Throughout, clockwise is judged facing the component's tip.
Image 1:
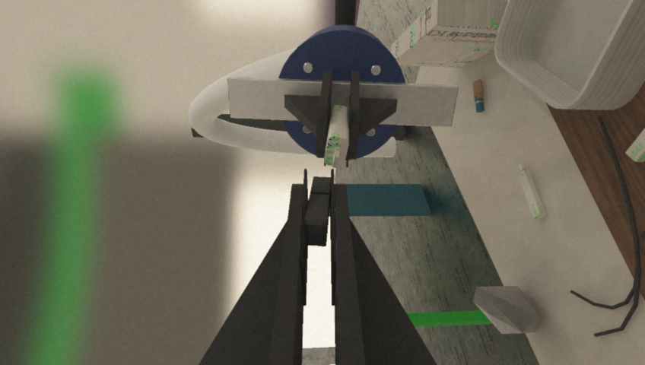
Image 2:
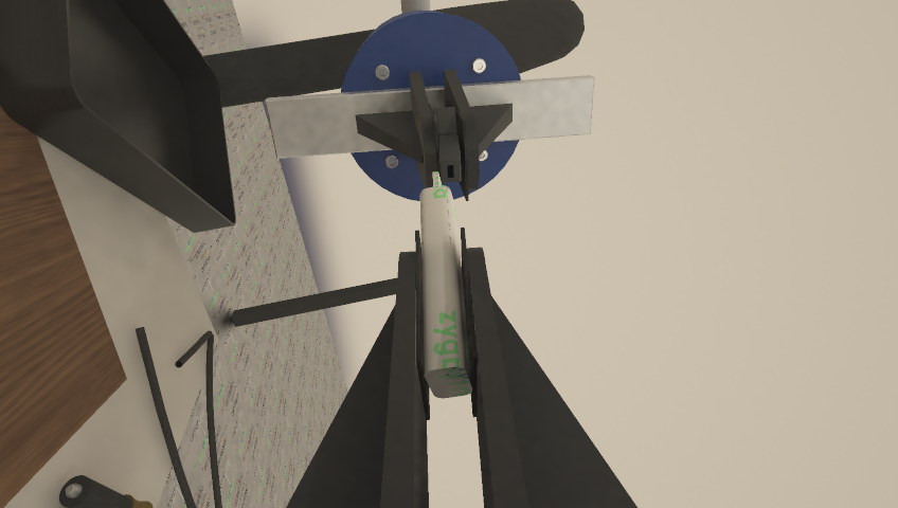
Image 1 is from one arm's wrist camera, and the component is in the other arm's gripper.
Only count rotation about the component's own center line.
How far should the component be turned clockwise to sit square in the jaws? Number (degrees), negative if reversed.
-9.4
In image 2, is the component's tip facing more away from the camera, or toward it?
away
